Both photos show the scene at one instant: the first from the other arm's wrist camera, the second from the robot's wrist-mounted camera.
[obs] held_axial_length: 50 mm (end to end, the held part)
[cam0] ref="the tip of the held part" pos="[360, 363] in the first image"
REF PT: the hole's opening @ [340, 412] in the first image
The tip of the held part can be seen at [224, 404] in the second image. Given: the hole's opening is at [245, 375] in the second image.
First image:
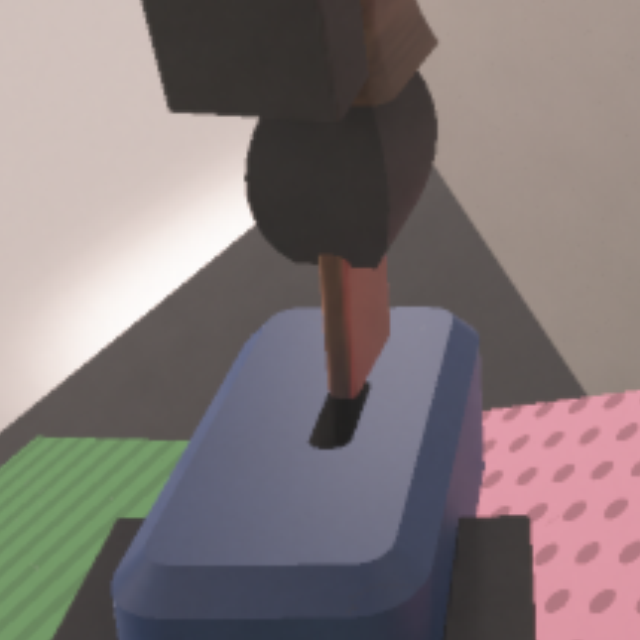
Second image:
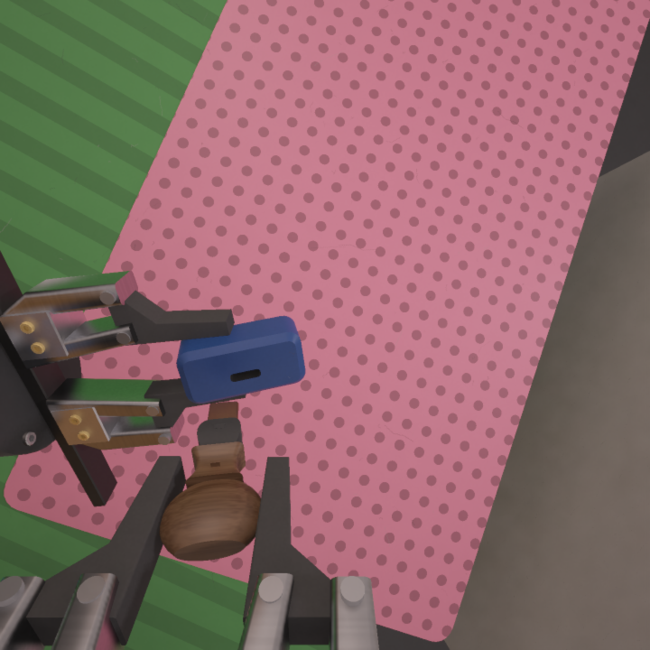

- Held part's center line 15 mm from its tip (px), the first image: [348, 177]
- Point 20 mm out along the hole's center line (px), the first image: [322, 182]
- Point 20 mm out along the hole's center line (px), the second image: [248, 411]
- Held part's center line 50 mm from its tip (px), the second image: [210, 549]
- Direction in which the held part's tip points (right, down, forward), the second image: [-0.16, -0.47, 0.87]
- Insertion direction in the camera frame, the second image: [-0.22, -0.44, 0.87]
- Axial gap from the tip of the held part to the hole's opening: 8.9 mm
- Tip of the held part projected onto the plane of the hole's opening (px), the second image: [224, 389]
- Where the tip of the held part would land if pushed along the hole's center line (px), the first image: [368, 469]

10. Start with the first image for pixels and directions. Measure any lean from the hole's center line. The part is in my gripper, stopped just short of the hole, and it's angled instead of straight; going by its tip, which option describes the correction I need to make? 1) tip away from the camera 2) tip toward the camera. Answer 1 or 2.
2

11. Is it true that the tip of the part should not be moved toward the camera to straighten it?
No

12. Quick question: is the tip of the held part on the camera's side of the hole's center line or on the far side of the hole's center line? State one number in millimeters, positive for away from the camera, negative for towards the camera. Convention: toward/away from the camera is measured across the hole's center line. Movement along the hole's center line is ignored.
-8.8

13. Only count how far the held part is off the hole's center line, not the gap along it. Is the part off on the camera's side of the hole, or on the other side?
the camera's side

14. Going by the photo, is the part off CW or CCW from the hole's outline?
It's off 7.1° CW.

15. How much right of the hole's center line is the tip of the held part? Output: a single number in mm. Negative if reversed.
1.8
